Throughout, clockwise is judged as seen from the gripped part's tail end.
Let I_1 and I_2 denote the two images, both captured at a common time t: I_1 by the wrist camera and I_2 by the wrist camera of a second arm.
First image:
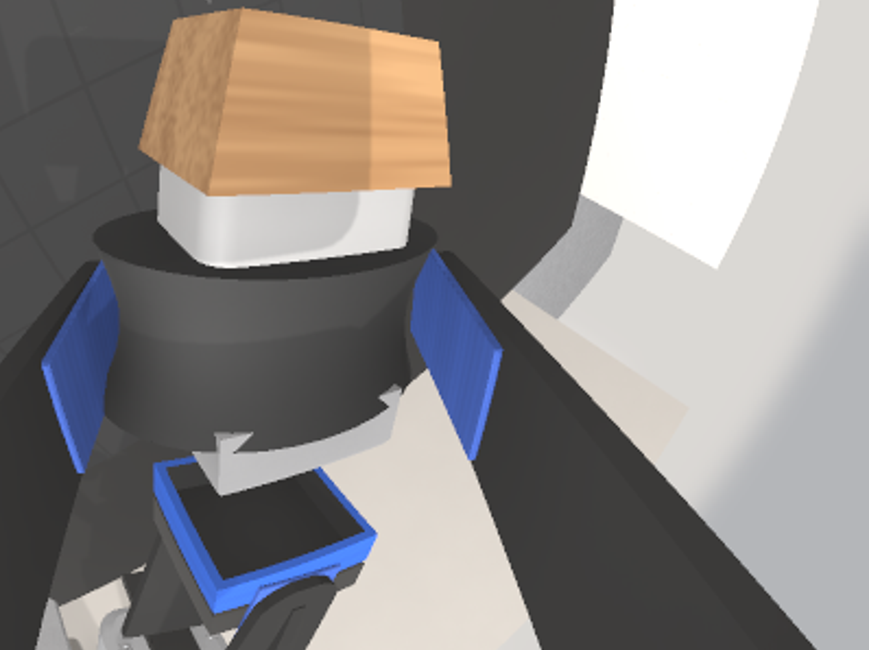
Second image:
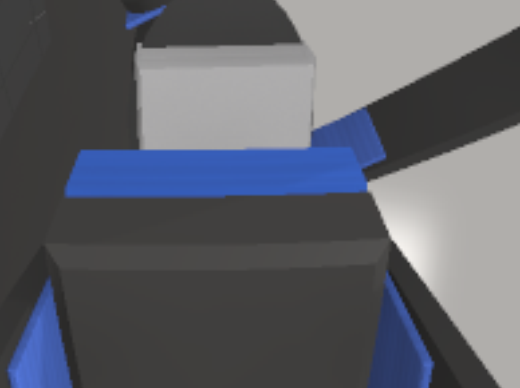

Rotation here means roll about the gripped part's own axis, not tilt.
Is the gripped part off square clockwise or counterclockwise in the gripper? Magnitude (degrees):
27° counterclockwise

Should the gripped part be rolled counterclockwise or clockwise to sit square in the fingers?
clockwise
